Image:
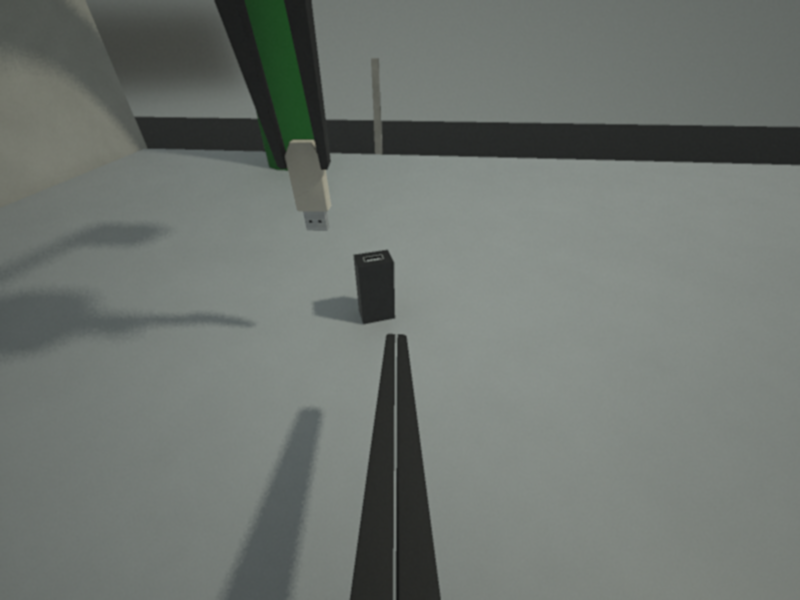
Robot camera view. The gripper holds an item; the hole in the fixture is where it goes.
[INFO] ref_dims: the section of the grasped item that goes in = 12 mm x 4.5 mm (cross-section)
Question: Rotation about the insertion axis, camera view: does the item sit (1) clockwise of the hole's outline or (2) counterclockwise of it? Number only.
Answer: 1
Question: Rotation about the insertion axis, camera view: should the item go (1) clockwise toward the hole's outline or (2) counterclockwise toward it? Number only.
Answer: 2
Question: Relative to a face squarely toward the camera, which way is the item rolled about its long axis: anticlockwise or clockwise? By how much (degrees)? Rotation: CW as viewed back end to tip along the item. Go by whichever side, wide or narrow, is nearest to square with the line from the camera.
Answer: clockwise, 21°
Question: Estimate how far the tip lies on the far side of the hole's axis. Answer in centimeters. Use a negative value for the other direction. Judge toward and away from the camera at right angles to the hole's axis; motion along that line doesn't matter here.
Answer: -2.46
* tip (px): (318, 229)
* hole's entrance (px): (373, 258)
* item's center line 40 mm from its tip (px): (304, 155)
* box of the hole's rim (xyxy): [363, 255, 382, 261]
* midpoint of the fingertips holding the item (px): (304, 167)
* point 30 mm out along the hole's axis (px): (370, 217)
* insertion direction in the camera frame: [0.01, 0.79, 0.61]
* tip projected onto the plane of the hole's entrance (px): (326, 283)
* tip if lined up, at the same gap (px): (370, 207)
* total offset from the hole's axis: 4.01 cm
